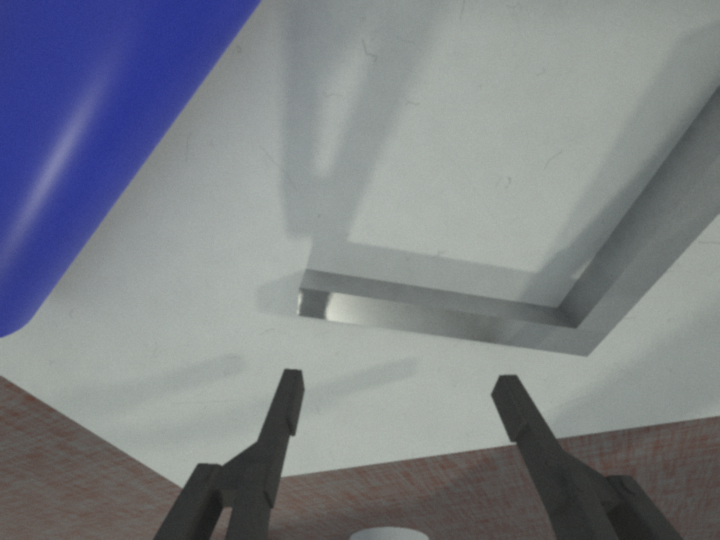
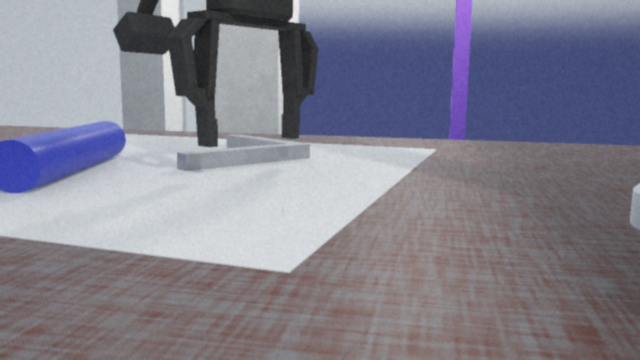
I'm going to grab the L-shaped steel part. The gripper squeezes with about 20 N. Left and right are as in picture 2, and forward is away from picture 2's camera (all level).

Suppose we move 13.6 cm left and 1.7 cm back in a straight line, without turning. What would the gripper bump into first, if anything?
The rod
